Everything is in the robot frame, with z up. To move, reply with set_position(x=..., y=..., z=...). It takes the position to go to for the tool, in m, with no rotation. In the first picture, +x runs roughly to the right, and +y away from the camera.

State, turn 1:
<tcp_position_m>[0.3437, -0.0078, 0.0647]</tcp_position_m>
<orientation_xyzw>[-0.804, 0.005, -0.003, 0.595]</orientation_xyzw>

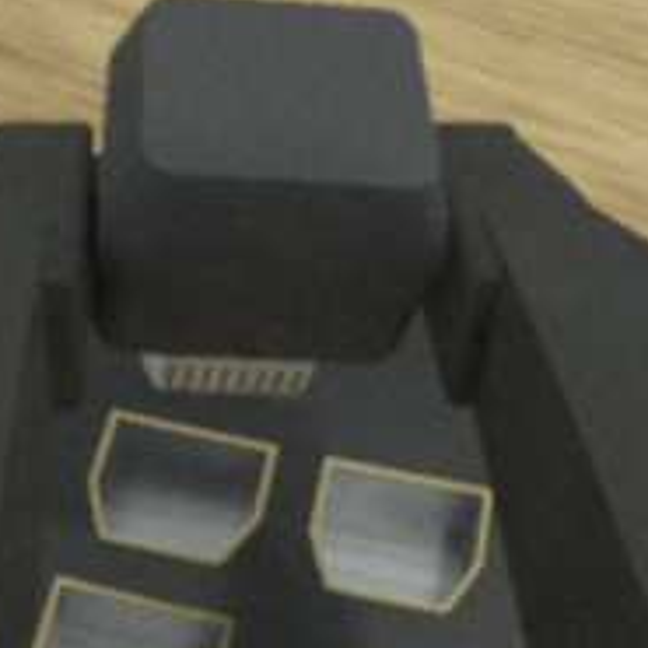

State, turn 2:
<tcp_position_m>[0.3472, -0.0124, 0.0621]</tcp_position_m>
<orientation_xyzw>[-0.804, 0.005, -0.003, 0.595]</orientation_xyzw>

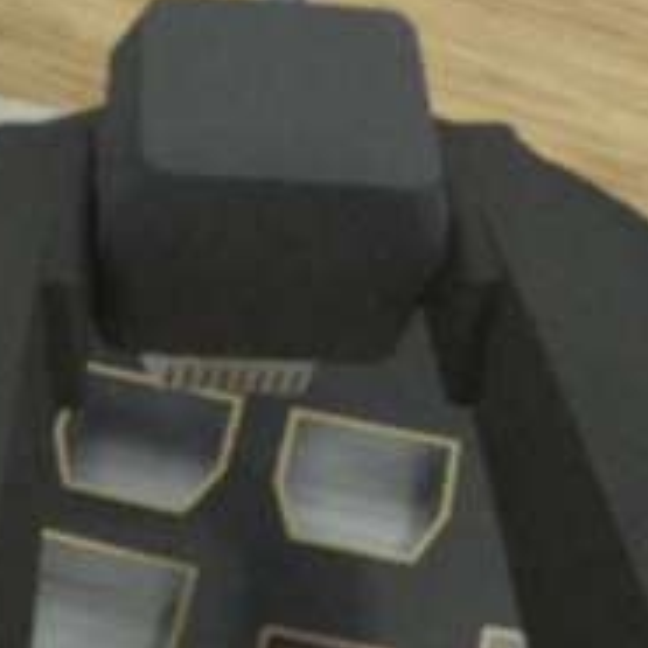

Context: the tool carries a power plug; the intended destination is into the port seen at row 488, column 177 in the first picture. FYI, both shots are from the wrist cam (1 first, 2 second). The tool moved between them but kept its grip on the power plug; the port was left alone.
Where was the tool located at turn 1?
[0.3437, -0.0078, 0.0647]
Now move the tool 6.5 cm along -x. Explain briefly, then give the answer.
Now at [0.3472, -0.0124, 0.0621]
Move by [-0.0650, 0.0000, 0.0000]
x: 0.3472 - 0.0650 = 0.2822
y: -0.0124 + 0.0000 = -0.0124
z: 0.0621 + 0.0000 = 0.0621
Final answer: set_position(x=0.2822, y=-0.0124, z=0.0621)
